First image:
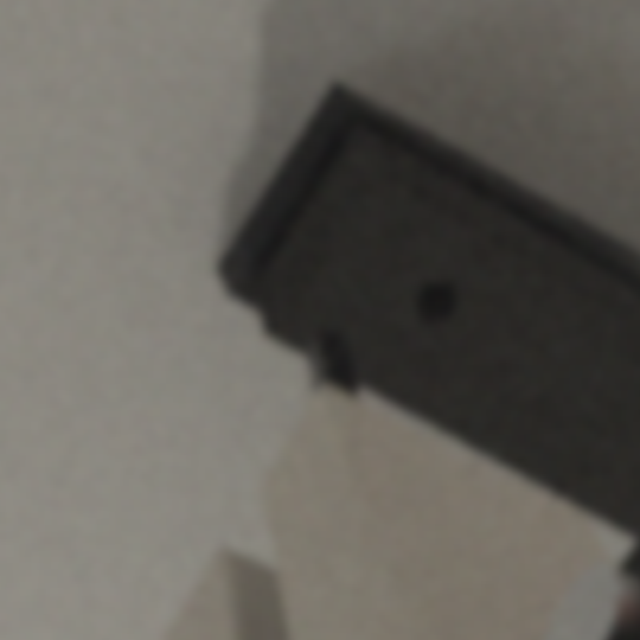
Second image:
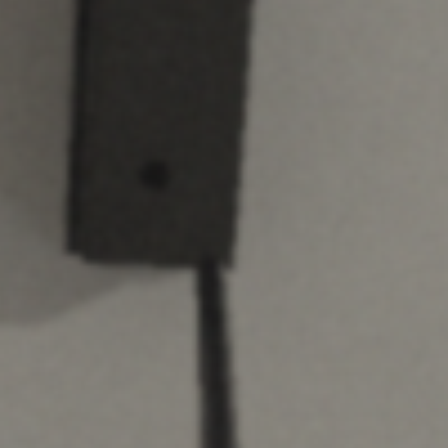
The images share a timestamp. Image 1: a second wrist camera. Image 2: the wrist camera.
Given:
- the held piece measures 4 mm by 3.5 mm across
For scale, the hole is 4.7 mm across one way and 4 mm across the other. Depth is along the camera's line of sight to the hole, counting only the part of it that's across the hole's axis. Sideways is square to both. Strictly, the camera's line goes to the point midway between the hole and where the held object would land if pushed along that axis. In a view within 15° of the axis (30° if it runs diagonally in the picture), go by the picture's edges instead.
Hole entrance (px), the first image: [437, 301]
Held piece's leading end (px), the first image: [328, 349]
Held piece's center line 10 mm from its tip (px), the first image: [332, 373]
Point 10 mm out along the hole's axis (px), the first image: [456, 339]
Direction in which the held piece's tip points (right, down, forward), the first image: [0.08, -0.22, 0.97]
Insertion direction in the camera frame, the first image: [-0.02, -0.38, 0.92]
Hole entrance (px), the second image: [154, 176]
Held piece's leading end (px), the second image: [210, 269]
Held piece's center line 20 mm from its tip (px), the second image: [214, 339]
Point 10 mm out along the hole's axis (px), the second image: [162, 191]
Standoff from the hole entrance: 9.7 mm
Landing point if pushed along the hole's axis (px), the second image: [201, 251]
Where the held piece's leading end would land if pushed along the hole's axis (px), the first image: [315, 311]
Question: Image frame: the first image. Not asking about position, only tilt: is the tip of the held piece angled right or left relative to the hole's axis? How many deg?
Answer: 1 deg right
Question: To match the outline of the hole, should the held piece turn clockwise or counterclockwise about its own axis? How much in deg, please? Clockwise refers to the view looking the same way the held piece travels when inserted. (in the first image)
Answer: Hard to tell from this view: probably between 26 deg clockwise and 9 deg counterclockwise. A closer look or another angle would help.
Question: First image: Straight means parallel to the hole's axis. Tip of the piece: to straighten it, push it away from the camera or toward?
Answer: Toward
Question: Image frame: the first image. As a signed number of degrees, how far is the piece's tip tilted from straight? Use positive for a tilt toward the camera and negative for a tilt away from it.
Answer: -11°
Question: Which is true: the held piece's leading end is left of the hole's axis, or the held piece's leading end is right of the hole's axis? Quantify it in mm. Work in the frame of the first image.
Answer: 11.4 mm left
